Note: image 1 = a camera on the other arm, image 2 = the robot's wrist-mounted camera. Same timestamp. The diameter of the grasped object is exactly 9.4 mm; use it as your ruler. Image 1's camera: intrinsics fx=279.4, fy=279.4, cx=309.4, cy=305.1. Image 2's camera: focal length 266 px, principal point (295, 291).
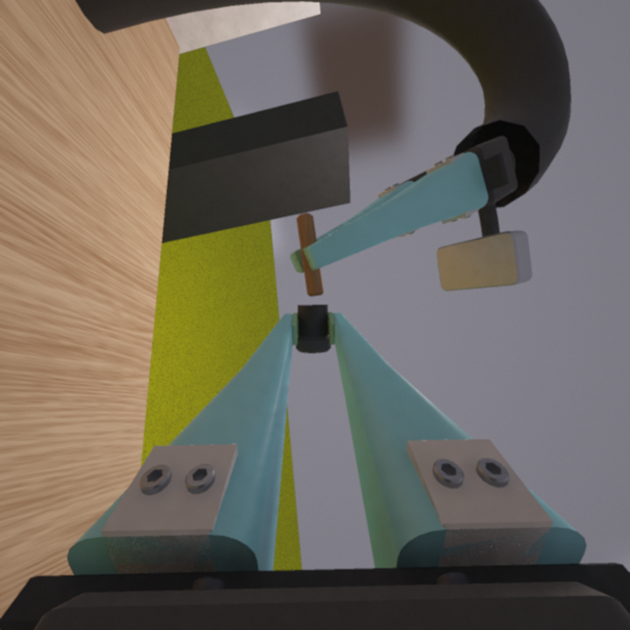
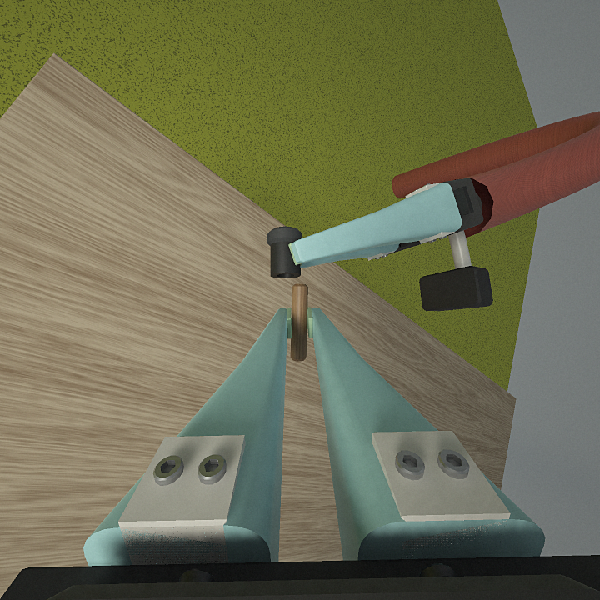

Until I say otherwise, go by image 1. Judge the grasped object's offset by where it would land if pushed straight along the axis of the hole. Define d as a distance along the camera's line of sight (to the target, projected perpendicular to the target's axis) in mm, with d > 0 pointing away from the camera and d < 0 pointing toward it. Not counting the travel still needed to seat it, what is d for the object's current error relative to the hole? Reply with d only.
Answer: -9
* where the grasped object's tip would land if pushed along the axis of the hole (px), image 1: (316, 304)
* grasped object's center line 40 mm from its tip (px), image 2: (298, 351)
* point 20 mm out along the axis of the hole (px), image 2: (286, 309)
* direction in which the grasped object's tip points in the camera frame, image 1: [0.14, 0.99, 0.01]
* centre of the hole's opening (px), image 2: (285, 275)
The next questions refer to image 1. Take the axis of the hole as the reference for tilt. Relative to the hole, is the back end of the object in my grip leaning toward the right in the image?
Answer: No
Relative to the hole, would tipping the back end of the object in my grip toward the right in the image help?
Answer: Yes
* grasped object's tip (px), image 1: (316, 295)
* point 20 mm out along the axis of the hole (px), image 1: (312, 270)
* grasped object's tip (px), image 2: (300, 284)
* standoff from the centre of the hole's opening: 5 mm
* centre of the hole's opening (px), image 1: (312, 304)
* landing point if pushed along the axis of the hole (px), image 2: (300, 276)
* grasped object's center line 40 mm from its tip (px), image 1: (305, 223)
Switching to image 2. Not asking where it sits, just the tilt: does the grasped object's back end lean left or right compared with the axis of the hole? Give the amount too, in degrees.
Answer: left, 3 degrees
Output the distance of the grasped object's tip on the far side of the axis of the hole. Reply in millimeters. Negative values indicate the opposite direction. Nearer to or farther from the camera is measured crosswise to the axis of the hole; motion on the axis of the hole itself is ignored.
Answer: +3
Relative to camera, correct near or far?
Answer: Near
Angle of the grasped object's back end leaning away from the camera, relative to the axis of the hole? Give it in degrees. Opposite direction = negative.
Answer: +7
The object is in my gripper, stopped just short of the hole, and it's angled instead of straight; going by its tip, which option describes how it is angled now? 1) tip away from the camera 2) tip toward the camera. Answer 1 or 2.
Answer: 2
